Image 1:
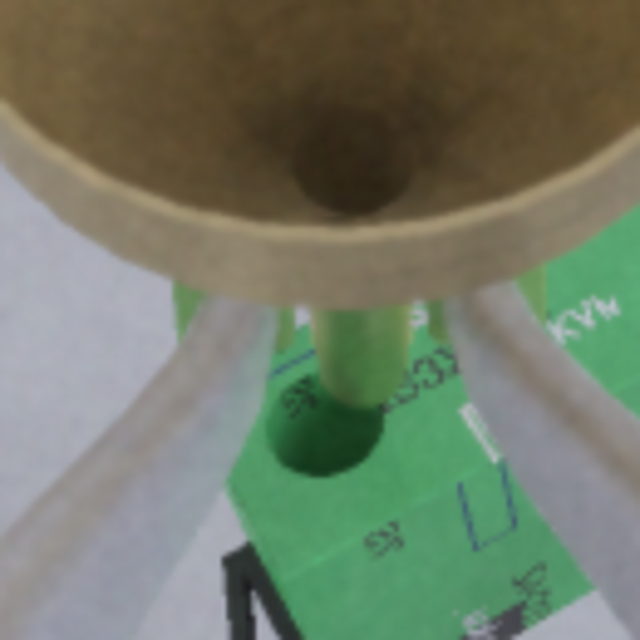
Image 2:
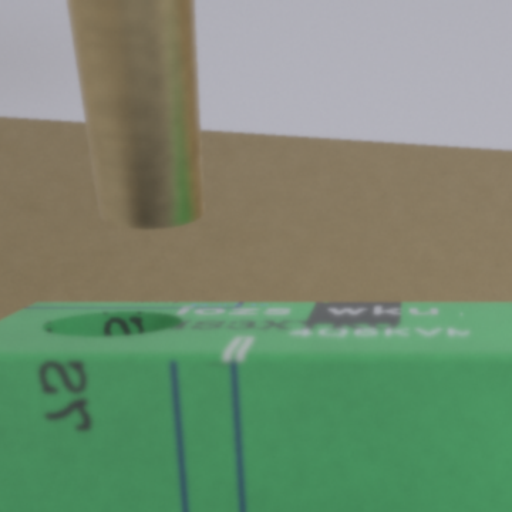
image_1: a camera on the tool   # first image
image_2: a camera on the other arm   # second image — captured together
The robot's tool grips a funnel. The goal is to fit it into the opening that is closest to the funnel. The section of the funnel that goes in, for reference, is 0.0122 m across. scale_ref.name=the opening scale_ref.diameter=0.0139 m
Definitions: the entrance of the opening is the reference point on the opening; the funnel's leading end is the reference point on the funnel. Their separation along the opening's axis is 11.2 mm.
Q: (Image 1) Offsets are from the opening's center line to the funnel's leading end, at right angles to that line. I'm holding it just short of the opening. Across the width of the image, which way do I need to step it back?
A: To the left.
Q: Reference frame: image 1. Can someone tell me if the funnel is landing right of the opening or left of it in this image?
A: It's landing right of it.
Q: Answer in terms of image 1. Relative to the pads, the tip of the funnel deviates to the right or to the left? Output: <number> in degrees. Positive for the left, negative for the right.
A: 0
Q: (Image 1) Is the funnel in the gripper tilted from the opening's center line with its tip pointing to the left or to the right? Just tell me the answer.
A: left
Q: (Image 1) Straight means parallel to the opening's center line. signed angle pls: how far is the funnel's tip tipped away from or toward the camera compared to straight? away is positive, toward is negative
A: +12°
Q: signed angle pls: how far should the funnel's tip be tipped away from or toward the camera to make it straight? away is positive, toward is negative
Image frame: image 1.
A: -12°
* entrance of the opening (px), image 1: [325, 422]
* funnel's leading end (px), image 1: [363, 364]
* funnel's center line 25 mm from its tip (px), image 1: [358, 270]
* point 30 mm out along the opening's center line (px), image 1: [273, 275]
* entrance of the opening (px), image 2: [113, 323]
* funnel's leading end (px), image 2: [152, 211]
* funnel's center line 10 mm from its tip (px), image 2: [141, 102]
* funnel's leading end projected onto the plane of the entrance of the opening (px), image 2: [162, 328]
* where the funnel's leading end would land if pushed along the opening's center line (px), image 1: [378, 416]
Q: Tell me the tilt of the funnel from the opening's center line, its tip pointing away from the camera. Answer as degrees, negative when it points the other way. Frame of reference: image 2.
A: 13
